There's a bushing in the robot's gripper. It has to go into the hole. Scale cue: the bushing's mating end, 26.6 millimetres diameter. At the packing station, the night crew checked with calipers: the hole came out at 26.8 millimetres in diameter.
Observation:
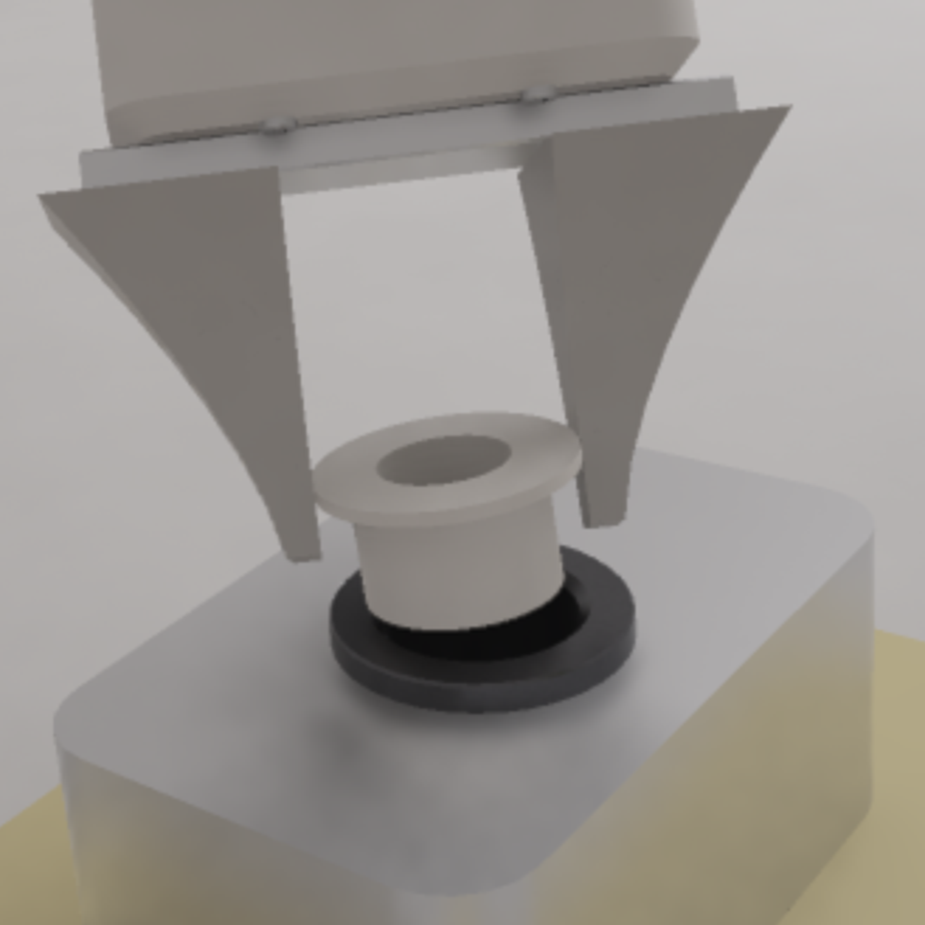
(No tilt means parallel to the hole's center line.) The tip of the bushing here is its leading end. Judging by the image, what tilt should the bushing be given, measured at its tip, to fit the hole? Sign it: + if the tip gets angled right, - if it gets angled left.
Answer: -5°

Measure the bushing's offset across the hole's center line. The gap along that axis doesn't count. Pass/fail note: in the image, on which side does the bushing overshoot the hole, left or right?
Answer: Left

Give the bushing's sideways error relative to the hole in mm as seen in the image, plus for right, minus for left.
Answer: -1.9 mm

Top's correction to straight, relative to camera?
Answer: 5° toward the camera.

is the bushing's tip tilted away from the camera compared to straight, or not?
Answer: no

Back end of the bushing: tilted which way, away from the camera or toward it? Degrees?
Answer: Away from the camera, 5°
